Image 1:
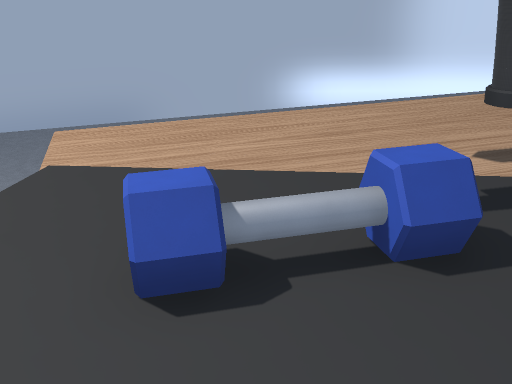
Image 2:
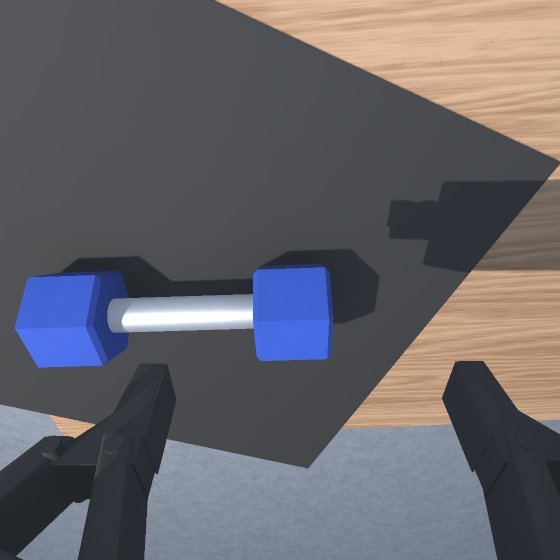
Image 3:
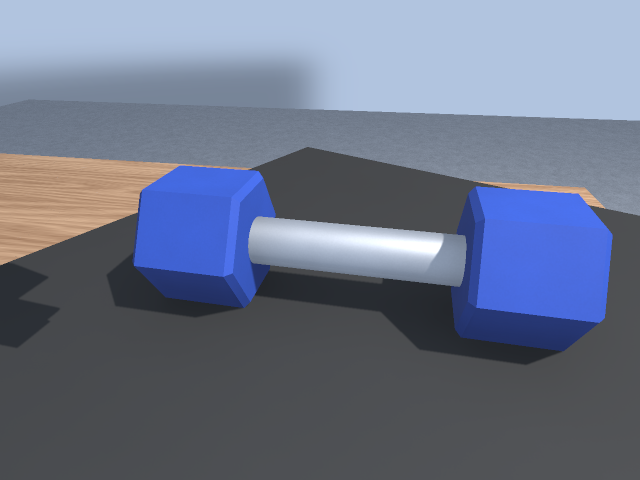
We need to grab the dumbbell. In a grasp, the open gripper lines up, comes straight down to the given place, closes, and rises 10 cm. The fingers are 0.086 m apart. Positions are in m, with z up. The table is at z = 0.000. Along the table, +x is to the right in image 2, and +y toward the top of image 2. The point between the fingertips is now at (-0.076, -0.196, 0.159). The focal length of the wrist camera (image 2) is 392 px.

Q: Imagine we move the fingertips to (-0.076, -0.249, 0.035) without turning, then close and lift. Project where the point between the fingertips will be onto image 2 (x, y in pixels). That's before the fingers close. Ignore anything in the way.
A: (295, 281)

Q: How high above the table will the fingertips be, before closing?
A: 0.035 m

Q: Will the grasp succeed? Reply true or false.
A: false

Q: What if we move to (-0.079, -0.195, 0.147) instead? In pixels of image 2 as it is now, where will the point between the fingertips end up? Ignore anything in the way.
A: (299, 350)

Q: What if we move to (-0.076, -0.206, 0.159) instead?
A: (308, 400)

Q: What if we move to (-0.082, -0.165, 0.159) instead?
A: (294, 304)

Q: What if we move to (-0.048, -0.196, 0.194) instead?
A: (435, 495)

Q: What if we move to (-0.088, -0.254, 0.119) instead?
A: (275, 393)

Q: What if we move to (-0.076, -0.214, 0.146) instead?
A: (305, 385)

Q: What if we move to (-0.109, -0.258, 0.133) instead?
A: (229, 423)
